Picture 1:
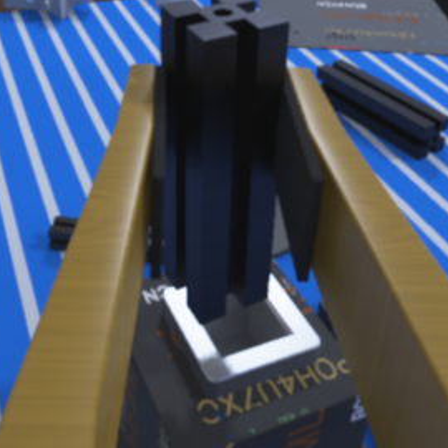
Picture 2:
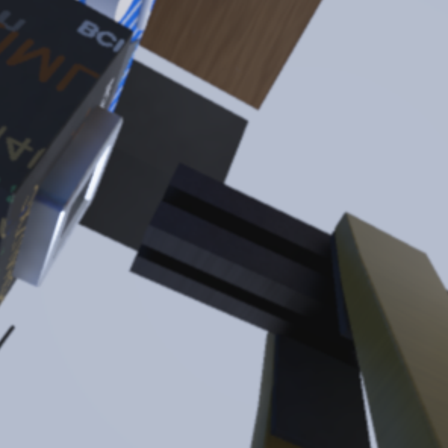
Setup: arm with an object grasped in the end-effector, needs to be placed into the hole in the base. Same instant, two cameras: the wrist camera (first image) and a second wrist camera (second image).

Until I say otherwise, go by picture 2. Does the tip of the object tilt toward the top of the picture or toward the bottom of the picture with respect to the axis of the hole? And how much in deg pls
down, 1 deg
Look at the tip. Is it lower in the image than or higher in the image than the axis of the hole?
higher
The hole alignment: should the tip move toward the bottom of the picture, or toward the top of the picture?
down
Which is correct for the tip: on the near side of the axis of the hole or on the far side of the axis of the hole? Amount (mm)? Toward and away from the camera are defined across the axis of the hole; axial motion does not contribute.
near side, 9 mm
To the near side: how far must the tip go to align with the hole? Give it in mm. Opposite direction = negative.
-9
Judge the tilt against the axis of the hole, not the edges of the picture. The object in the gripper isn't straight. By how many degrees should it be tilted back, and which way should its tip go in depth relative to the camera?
2°, tip toward the camera
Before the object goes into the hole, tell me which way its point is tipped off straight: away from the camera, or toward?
Away
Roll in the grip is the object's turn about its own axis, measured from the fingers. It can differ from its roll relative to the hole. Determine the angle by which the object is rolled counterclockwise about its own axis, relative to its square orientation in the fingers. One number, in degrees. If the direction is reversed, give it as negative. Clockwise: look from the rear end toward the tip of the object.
26
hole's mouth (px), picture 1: [238, 315]
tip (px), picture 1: [215, 285]
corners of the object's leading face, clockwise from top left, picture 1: [163, 272], [228, 248], [268, 298], [199, 326]
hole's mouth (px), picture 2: [81, 202]
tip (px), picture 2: [154, 217]
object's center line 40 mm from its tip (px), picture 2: [305, 286]
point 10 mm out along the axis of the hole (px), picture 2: [119, 221]
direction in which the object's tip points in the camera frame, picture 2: [-0.89, -0.42, -0.19]
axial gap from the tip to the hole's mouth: 17 mm
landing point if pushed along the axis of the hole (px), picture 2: [86, 184]
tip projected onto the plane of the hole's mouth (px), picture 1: [211, 331]
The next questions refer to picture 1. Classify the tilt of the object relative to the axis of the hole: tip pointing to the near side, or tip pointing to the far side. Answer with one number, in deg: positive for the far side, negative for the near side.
1
